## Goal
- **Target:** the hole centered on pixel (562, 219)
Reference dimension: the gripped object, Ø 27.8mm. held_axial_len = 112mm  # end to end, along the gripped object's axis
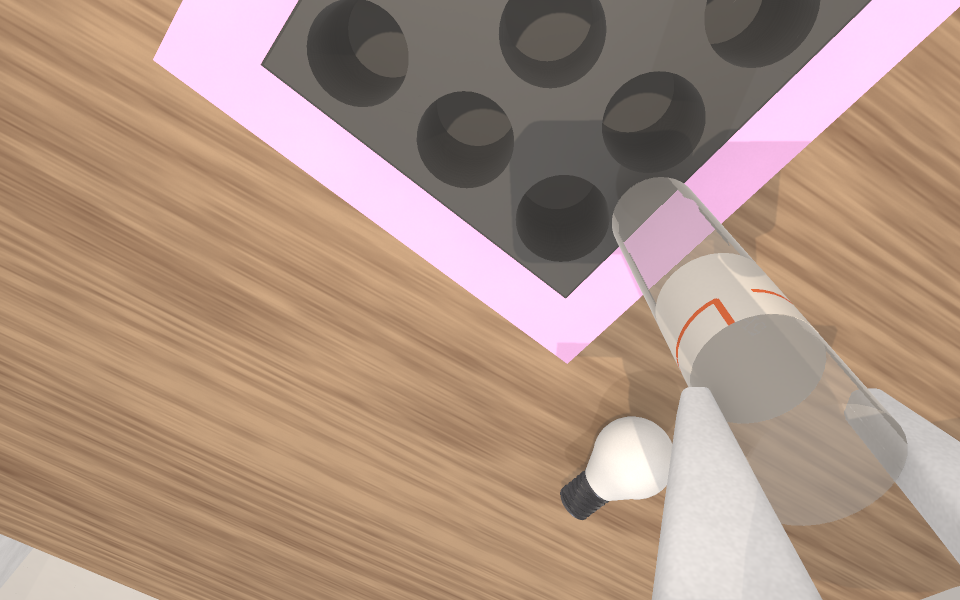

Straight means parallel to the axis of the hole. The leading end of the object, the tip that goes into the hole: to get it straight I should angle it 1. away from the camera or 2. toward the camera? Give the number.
1
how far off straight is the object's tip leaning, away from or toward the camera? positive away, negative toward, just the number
-2°
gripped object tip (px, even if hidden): (654, 217)
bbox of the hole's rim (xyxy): [515, 174, 609, 261]
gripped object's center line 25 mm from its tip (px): (676, 250)
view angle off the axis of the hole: 22 degrees
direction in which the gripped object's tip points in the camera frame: [-0.02, -0.48, 0.87]
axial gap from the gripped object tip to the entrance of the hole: 6.5 mm
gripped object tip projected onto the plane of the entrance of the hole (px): (651, 210)
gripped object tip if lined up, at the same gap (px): (563, 227)
